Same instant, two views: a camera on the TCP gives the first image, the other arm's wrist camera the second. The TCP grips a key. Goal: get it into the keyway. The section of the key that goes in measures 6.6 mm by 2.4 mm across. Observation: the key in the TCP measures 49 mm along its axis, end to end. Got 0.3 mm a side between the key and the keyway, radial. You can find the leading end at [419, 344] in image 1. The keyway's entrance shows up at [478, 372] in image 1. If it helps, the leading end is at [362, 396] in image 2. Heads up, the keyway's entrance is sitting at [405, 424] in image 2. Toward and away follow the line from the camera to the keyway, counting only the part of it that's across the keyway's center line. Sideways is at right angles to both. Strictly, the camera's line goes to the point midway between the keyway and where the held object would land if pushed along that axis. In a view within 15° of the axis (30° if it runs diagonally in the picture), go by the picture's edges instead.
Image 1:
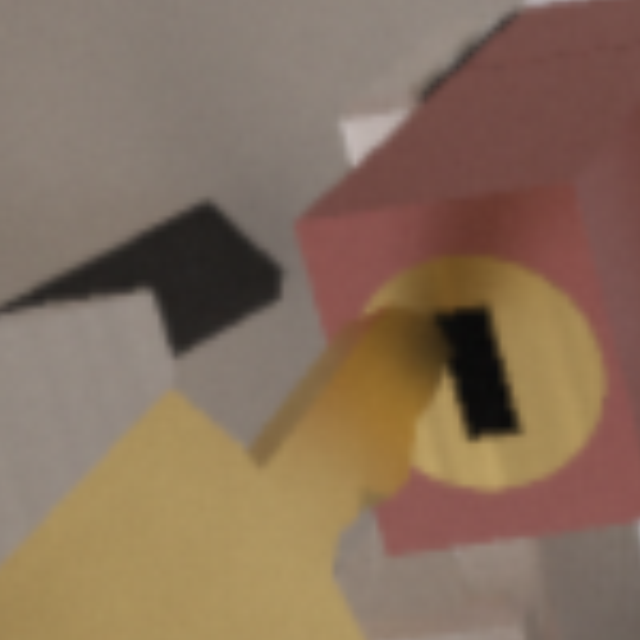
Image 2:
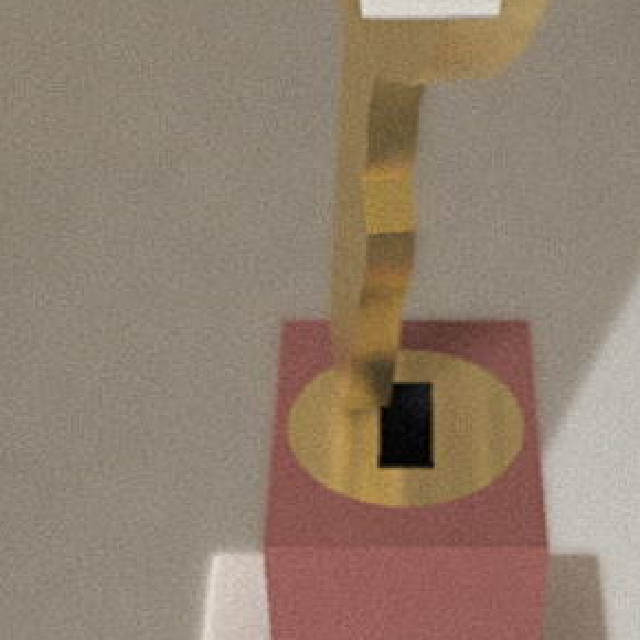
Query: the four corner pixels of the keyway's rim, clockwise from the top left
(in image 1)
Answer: [432, 311], [489, 303], [523, 433], [467, 441]
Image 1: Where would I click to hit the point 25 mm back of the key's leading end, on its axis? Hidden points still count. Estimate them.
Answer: [235, 606]
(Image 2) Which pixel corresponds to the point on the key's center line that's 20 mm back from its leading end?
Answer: [389, 48]
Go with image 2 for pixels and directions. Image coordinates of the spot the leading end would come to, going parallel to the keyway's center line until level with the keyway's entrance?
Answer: [362, 400]
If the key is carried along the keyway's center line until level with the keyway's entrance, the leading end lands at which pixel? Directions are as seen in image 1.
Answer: [422, 341]
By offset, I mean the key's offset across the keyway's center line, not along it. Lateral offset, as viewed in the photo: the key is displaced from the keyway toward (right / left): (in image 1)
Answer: Left
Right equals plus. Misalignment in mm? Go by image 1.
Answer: -3 mm
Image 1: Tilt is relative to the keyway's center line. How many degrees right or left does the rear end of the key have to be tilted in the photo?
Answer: 3° left.
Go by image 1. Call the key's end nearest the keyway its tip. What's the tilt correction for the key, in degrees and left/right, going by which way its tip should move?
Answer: 3° right
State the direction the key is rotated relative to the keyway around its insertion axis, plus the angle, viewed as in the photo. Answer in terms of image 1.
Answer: counterclockwise, 16°
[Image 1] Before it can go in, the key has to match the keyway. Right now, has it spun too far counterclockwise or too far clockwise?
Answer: counterclockwise
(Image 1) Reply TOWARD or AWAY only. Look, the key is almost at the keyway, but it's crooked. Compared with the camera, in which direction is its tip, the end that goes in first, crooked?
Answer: AWAY
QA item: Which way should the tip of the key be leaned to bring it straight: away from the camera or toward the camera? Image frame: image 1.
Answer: The tip should be leaned 4° toward the camera.
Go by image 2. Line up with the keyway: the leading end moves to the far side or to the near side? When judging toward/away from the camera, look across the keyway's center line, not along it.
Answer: near side
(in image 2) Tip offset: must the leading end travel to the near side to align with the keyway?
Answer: yes
